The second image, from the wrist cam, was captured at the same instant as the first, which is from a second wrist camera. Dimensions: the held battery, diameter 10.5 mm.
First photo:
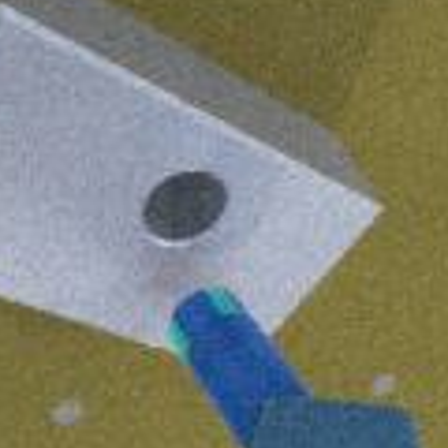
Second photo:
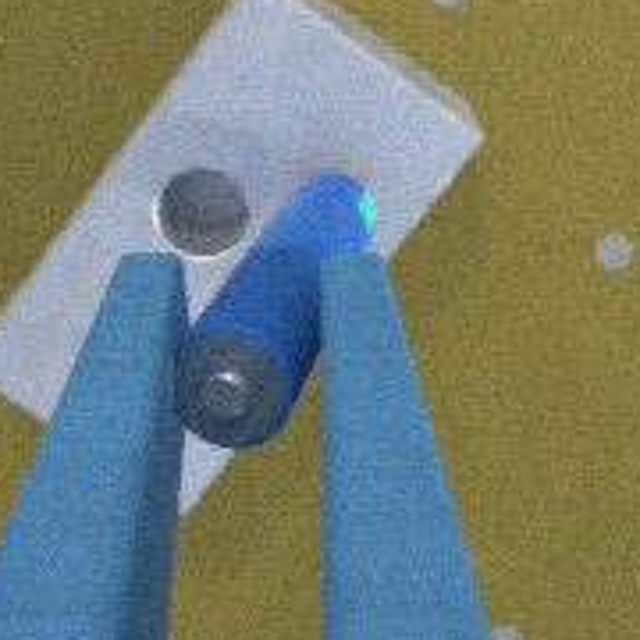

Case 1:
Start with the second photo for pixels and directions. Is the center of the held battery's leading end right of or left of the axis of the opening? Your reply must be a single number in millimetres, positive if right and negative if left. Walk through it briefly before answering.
Tip at [332, 214], opening at [202, 214]
Gap along the axis ≈ 4.6 mm
Pushed straight in, it lands at [331, 201]
Its miss has a component of 126.6 px right
Scale that way ≈ 8.43 px/mm
Offset = 126.6 / 8.43 = 15.0 mm
Answer: 15.0
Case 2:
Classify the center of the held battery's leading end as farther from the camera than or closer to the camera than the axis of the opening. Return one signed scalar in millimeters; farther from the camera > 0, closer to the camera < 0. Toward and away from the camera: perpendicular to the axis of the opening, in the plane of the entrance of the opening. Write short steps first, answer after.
The second photo: tip at [332, 214], opening at [202, 214]
The first photo: tip at [205, 320], opening at [186, 209]
Let g be the gap along the axis, d the offset away from the second photo's camera, and s the offset to the right in the second photo
s ≈ 15.0 mm
In the second photo it looks -4.0 mm out along the axis: 0.34 g + 0.93 d - 0.15 s = -4.0
In the first photo it looks 13.7 mm out along the axis: 0.7 g - 0.38 d + 0.61 s = 13.7
Solving: g = 4.6 mm, d = -3.6 mm
Answer: -3.6
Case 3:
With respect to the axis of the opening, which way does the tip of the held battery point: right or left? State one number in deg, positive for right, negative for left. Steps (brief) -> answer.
Tip at [332, 214]
30 mm back along its center line: [270, 318]
If it were straight, that would be at [335, 326]
The difference has a component of 65.8 px left
At about 11.12 px/mm, that's 65.8 / 11.12 = 5.9 mm
Its rear end leans asin(5.9 / 30) = 11° that way, so its tip points right
Answer: 11
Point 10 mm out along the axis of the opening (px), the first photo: [215, 262]
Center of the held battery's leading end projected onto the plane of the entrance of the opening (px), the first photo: [193, 297]
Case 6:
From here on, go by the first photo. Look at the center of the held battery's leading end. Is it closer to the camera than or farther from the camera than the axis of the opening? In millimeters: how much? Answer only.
14.8 mm farther
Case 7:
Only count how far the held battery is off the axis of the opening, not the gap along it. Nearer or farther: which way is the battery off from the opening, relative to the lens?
Farther
